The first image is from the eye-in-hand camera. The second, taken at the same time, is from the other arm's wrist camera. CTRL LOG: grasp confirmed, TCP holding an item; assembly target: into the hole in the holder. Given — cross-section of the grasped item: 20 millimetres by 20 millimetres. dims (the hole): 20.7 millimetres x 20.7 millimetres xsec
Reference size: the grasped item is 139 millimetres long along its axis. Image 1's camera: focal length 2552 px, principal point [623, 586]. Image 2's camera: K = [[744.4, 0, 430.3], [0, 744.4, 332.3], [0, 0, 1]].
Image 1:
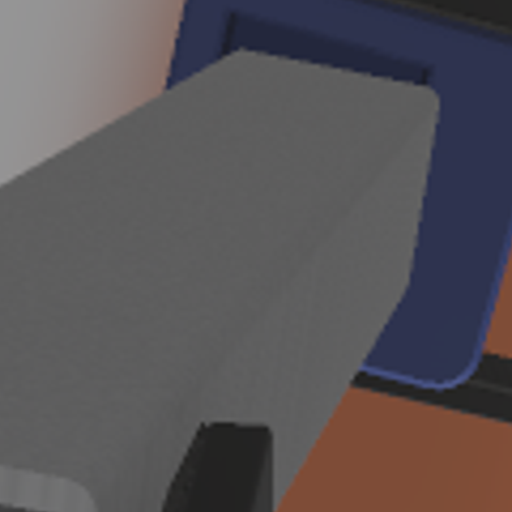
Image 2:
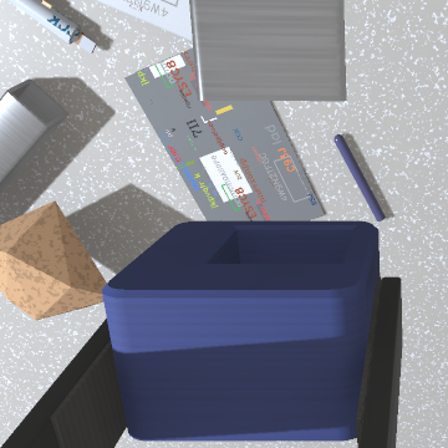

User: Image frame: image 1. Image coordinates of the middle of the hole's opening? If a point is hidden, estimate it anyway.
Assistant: [305, 140]
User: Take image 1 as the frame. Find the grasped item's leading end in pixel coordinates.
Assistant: [318, 174]
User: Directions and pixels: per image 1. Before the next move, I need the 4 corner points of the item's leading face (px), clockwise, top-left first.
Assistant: [229, 46], [441, 89], [405, 298], [198, 257]
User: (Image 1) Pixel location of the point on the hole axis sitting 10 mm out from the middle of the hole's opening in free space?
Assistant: [300, 157]
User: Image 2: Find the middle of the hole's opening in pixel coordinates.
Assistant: [284, 242]
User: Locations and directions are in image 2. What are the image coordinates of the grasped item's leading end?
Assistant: [278, 100]
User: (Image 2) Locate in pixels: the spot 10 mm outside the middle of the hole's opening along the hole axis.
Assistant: [279, 181]
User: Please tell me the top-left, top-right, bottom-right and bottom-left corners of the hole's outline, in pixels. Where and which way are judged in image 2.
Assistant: [236, 226], [353, 226], [340, 262], [203, 262]
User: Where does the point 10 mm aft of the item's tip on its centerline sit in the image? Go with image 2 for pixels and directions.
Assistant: [274, 28]
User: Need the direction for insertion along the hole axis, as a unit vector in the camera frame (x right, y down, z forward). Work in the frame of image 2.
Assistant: [0.00, 0.92, 0.40]
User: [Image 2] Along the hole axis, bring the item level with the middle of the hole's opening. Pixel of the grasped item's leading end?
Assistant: [289, 246]
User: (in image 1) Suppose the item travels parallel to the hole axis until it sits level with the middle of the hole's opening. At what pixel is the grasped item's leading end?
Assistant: [329, 134]
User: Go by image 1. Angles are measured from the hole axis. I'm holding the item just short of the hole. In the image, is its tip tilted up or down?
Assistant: Down
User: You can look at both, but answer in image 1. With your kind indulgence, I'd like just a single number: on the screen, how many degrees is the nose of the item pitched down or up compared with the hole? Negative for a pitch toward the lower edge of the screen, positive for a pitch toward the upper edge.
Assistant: -1.9°
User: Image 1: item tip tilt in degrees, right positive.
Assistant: 5.6
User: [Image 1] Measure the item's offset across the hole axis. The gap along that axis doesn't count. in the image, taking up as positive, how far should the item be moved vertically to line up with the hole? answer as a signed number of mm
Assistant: -0.6 mm
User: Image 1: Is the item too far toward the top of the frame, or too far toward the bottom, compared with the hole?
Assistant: Too far toward the top
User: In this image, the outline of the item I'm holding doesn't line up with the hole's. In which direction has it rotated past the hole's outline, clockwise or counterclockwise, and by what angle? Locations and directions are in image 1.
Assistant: Counterclockwise, 5.1°.
